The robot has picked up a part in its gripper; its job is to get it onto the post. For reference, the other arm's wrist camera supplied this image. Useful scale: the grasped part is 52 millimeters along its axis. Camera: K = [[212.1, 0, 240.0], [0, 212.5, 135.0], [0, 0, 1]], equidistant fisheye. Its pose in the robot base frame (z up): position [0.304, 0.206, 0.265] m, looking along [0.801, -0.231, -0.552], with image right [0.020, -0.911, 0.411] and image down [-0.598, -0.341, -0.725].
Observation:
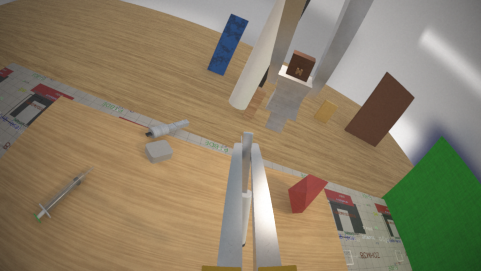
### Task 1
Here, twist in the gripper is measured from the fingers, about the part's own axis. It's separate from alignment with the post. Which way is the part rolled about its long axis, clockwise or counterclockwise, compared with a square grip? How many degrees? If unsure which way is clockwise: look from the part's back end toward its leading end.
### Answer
Can't tell exactly from this view: probably between 7° clockwise and 21° counterclockwise. A closer look or another angle would help.
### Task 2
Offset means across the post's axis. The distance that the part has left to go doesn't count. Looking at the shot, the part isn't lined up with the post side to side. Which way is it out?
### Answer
Right
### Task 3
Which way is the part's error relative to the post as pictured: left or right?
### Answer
Right
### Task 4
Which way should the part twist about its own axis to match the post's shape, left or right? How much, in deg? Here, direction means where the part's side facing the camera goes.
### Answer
Unclear from this view: probably between 20° left and 8° right. I'd look again from closer, or from another side.
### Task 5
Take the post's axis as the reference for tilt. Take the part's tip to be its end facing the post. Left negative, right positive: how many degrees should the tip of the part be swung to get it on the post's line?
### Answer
12°
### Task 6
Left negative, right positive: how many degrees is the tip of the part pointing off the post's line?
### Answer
-12°
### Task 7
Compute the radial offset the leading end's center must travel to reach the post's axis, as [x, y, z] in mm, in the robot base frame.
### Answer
[0.6, 15.0, -5.9]
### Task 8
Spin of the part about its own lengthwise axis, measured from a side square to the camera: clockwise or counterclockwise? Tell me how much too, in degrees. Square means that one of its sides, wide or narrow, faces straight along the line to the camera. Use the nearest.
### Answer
Can't tell exactly from this view: probably between 16° clockwise and 12° counterclockwise. A closer look or another angle would help.
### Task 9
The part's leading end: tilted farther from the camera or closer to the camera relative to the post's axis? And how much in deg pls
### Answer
Farther, 12°
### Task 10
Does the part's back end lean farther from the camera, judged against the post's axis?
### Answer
No
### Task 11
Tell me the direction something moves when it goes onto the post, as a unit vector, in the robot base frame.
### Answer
[-0.12, -0.36, -0.93]
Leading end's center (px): (273, 127)
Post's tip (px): (248, 132)
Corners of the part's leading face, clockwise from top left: (266, 121), (282, 127), (280, 133), (264, 127)
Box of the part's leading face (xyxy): [264, 121, 282, 133]
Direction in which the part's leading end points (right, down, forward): [-0.23, 0.70, 0.67]
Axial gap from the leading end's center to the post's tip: 5 mm
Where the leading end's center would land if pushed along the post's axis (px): (272, 134)
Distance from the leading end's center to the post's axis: 16 mm
